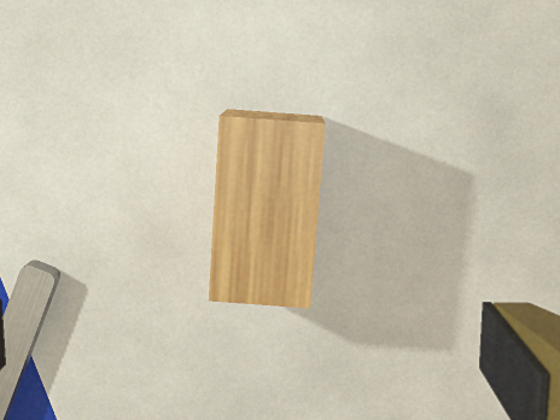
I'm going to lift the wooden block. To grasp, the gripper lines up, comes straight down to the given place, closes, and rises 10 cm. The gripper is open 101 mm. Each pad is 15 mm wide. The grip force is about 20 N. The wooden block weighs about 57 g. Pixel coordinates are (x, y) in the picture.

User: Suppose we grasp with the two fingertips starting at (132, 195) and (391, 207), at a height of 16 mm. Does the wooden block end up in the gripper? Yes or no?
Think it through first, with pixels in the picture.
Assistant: Way in: clear.
The fingers overlap it by 20 mm from their tips.
Width at the pads: 37 mm
Once gripped, the pads press on it head-on.
Weight: about 57 g
Center of mass: (267, 204), 1 mm horizontally from the middle of where it's gripped
The pads can hold that.
Answer: Yes
